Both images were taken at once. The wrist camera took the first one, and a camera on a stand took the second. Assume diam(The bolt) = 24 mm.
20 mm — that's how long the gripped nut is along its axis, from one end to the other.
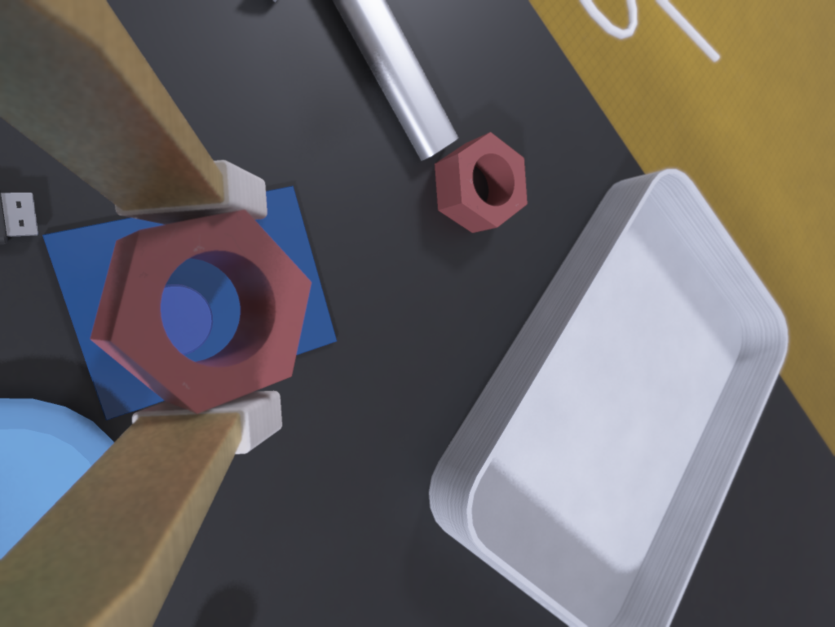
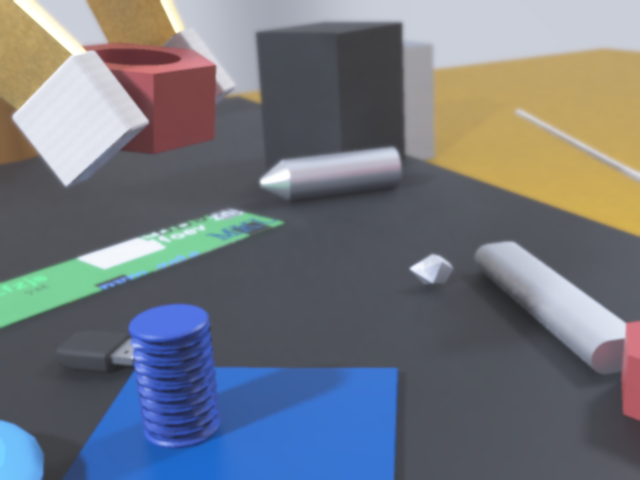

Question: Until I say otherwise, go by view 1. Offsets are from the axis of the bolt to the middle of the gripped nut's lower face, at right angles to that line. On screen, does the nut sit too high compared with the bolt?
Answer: Yes
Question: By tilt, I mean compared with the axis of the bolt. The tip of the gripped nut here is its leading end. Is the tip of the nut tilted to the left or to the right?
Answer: The tip is tilted to the left.
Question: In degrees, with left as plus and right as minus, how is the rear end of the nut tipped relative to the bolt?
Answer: -8°
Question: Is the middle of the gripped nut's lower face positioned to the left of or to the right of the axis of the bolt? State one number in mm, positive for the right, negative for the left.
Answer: -5.0
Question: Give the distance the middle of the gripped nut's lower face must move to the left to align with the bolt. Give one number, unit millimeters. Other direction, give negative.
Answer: -5.0
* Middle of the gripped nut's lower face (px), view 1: (190, 310)
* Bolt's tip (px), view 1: (176, 320)
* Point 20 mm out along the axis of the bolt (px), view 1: (187, 320)
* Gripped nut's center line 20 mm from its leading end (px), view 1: (221, 308)
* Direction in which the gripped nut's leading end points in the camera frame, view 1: [-0.62, 0.01, 0.78]
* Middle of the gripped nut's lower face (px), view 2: (134, 131)
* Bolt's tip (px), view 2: (168, 319)
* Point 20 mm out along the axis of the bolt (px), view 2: (160, 255)
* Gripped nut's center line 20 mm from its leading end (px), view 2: (134, 58)
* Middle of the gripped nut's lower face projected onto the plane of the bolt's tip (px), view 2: (158, 314)
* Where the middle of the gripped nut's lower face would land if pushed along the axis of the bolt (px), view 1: (159, 313)
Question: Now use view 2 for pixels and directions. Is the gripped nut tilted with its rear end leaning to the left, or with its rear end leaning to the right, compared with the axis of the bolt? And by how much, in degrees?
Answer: Right, 7°
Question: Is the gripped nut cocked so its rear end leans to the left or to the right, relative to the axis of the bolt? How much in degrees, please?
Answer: Right, 7°
